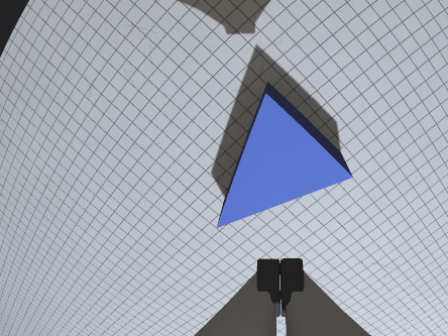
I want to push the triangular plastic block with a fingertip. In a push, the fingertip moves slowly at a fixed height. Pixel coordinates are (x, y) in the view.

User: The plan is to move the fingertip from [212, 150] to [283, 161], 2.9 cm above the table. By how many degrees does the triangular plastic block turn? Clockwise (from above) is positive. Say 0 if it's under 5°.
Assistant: 0
